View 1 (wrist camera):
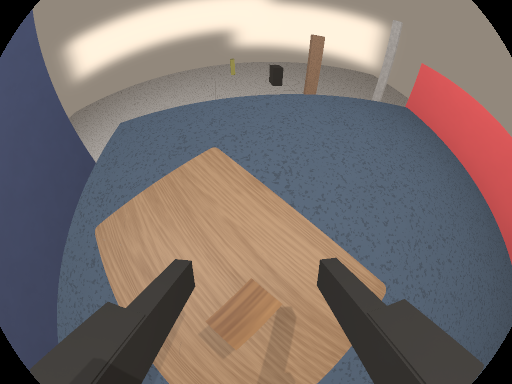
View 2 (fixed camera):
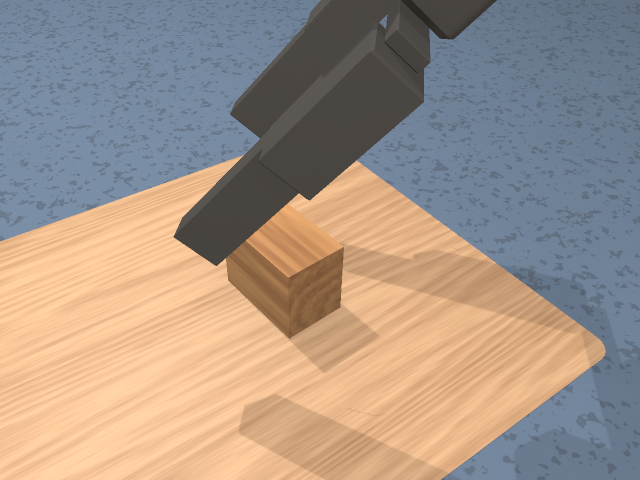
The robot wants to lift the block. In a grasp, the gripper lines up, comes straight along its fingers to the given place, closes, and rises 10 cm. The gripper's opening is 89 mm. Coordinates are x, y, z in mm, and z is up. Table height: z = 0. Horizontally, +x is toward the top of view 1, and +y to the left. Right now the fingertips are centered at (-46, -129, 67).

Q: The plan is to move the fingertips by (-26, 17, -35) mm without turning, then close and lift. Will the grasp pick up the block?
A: Yes.
